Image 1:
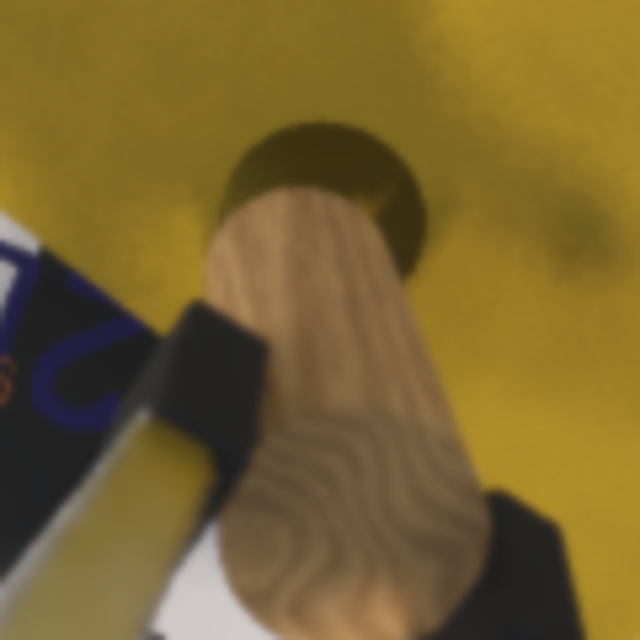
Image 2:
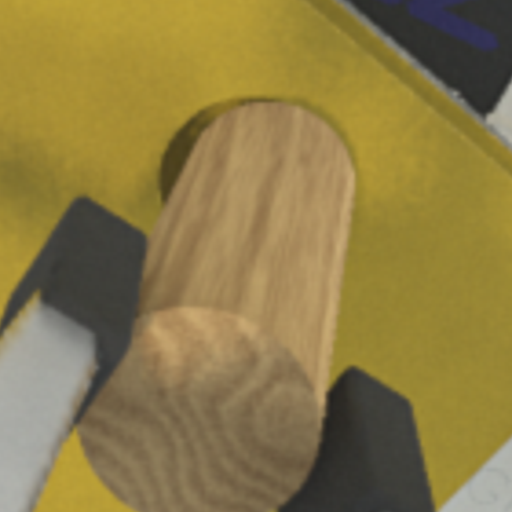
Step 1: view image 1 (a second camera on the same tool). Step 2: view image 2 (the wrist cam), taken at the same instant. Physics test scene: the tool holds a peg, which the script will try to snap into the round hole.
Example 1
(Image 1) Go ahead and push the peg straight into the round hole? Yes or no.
No. Tilt the peg's tail end 5.9 degrees to the left, pivoting on its tip. Shift the peg 2.1 mm to the right and 4.2 mm nearer to the camera. Then guide it straight in.
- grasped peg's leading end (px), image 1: (298, 280)
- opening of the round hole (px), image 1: (322, 225)
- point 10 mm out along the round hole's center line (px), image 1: (320, 246)
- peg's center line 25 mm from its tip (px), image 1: (313, 345)
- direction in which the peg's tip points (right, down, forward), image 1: [-0.11, -0.40, 0.91]
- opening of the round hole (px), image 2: (250, 187)
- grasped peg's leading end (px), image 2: (270, 185)
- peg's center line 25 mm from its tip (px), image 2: (251, 246)
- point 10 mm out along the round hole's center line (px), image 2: (250, 209)
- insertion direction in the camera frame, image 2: [-0.01, -0.41, 0.91]
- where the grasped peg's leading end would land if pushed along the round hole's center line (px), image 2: (268, 161)
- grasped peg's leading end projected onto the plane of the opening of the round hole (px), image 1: (302, 254)

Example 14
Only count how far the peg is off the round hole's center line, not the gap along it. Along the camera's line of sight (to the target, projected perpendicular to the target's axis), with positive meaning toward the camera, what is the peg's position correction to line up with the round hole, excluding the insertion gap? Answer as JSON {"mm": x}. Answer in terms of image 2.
{"mm": -3.8}
